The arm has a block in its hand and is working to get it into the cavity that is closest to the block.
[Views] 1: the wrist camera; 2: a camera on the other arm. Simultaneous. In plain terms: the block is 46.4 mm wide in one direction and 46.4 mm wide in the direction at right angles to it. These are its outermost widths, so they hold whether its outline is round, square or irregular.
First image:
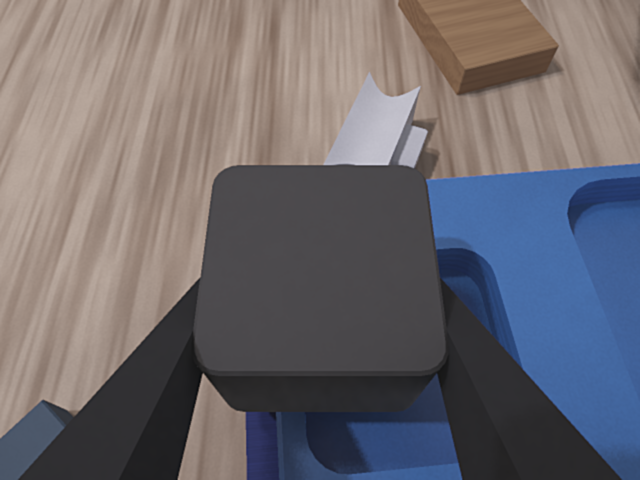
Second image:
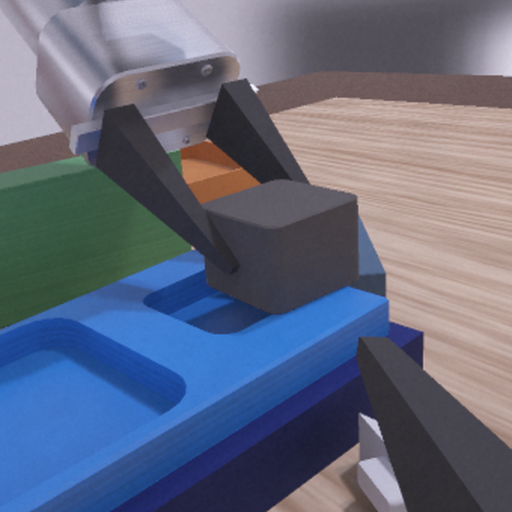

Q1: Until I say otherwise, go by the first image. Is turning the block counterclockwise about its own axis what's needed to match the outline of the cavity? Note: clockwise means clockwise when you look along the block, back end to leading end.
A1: yes

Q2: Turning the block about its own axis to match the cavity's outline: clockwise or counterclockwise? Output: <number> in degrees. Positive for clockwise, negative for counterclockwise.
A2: -5

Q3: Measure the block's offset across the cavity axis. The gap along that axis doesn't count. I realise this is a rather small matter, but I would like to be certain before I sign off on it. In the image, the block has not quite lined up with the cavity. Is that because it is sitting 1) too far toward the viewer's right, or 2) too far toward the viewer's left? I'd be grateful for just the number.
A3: 2

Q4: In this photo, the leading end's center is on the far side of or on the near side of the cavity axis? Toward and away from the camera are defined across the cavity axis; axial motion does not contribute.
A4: far side

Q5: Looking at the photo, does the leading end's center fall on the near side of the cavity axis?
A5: no
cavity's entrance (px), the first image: (408, 348)
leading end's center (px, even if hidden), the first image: (320, 318)
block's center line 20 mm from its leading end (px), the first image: (320, 286)
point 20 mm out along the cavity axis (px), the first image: (422, 319)
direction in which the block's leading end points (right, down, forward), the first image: [0.00, 0.49, 0.87]
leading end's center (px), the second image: (281, 281)
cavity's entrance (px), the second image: (226, 294)
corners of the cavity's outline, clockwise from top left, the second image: (133, 300), (228, 258), (324, 287), (224, 339)
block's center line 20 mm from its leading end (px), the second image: (278, 235)
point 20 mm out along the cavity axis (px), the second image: (222, 247)
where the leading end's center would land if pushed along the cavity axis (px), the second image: (281, 281)
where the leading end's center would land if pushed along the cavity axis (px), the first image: (320, 318)

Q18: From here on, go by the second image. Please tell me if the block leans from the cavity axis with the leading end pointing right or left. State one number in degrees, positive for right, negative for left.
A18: 0
